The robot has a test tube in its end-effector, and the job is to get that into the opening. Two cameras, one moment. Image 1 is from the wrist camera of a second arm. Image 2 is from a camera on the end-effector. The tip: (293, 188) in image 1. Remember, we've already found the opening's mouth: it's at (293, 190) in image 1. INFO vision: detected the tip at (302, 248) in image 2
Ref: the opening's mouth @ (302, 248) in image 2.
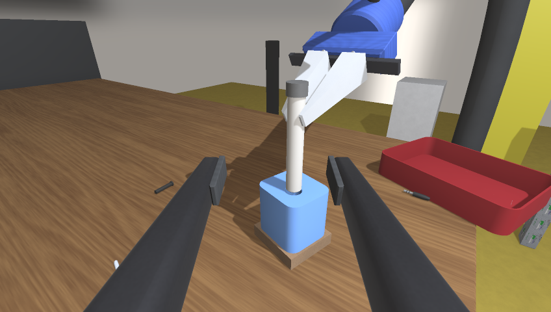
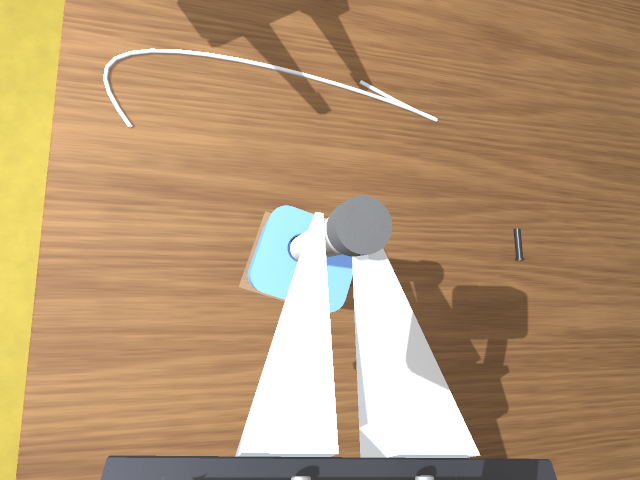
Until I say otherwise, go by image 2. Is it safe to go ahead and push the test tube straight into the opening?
Yes. It's lined up and straight, so slide it straight in.
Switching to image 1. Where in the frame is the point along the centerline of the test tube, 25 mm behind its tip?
(294, 168)
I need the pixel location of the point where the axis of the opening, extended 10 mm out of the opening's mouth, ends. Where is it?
(293, 182)
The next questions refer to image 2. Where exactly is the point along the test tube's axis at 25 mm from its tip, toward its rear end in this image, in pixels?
(310, 245)
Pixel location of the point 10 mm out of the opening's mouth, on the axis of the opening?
(305, 247)
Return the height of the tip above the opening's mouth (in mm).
1.9
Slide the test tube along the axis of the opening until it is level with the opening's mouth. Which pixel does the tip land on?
(302, 248)
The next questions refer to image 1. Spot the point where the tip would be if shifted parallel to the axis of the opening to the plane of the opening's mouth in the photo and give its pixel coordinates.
(293, 190)
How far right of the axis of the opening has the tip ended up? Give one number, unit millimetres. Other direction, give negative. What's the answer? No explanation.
+0.2
